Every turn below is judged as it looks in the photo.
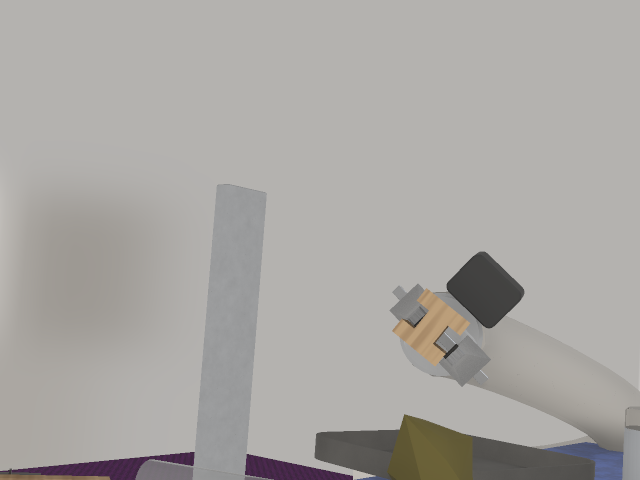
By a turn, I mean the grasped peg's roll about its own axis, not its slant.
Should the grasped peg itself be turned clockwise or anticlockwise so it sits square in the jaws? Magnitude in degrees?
clockwise, 7 deg
